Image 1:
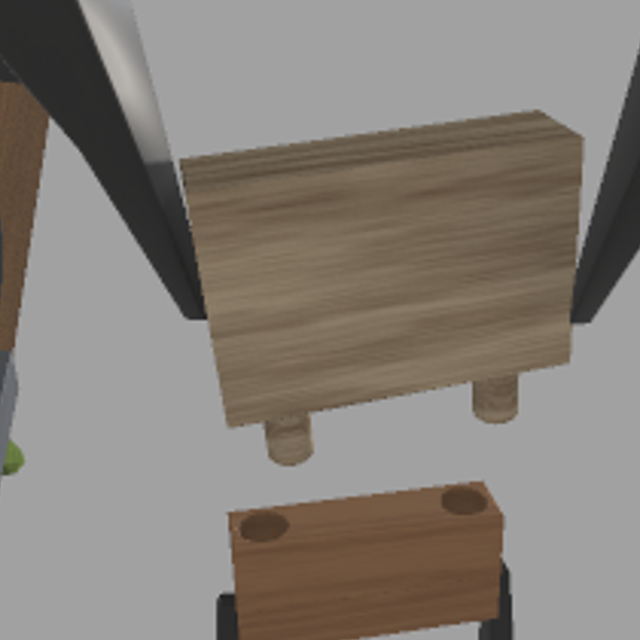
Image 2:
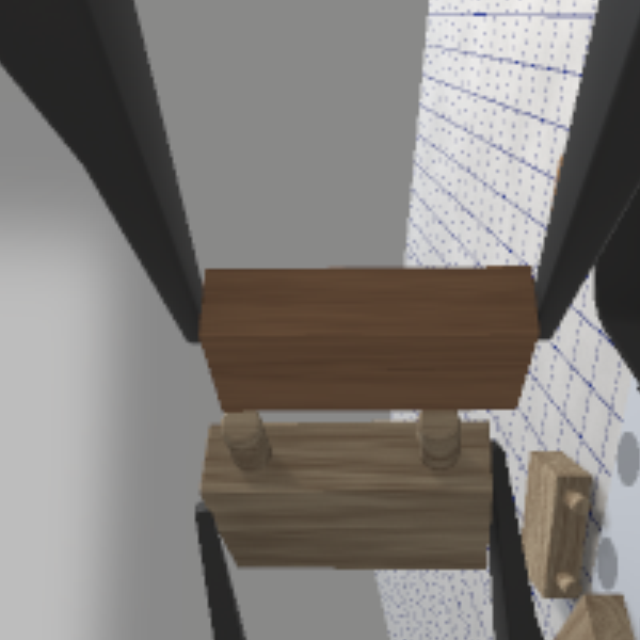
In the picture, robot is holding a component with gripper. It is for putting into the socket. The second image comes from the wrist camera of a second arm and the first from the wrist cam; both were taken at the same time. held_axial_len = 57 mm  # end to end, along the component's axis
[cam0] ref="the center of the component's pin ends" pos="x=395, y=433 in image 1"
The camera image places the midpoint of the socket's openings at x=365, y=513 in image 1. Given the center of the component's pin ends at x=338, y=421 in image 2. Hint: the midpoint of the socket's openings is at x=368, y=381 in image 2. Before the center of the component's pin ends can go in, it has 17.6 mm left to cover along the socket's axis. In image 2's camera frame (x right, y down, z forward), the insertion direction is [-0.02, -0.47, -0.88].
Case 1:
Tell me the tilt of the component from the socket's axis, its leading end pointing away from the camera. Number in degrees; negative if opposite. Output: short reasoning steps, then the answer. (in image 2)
Leading end at x=338, y=421
50 mm back along its center line: x=359, y=525
If it were straight, that would be at x=344, y=510
The difference has a component of 16.4 px toward the camera
At about 3.69 px/mm, that's 16.4 / 3.69 = 4.4 mm
Its rear end leans asin(4.4 / 50) = 5° that way, so its leading end points away from the camera
Final answer: +5
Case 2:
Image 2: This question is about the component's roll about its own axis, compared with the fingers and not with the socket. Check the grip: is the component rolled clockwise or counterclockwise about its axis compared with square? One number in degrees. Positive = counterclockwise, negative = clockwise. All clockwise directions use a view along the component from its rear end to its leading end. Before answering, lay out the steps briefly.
Across its leading end, its midline runs from x=220, y=422 to x=459, y=419
Square in the fingers, that would run from x=220, y=449 to x=454, y=392
So it's rolled about 15° counterclockwise
Final answer: +15
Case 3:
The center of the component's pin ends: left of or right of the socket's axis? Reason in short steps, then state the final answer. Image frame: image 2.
Leading end at x=338, y=421, socket at x=368, y=381
Gap along the axis ≈ 17.6 mm
Pushed straight in, it lands at x=335, y=378
Its miss has a component of 33.5 px left
Scale that way ≈ 5.26 px/mm
Offset = 33.5 / 5.26 = 6.4 mm
Final answer: Left
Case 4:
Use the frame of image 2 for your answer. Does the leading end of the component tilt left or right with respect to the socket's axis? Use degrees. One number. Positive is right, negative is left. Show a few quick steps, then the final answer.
Leading end at x=338, y=421
50 mm back along its center line: x=359, y=525
If it were straight, that would be at x=344, y=510
The difference has a component of 14.1 px right
At about 3.93 px/mm, that's 14.1 / 3.93 = 3.6 mm
Its rear end leans asin(3.6 / 50) = 4° that way, so its leading end points left
Final answer: -4
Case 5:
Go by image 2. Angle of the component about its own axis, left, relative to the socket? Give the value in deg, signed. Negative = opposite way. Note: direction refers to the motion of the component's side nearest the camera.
+2
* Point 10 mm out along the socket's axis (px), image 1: x=364, y=471
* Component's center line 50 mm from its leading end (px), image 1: x=380, y=189
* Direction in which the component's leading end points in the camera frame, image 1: [0.07, 0.86, 0.51]
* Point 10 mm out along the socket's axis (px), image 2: x=369, y=405
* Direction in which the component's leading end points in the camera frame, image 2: [-0.10, -0.54, -0.84]
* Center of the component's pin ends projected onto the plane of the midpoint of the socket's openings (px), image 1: x=395, y=507
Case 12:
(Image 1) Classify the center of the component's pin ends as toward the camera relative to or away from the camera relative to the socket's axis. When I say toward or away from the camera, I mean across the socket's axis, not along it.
Away
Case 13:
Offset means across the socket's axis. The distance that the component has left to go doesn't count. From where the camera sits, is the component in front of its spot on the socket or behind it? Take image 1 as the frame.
behind
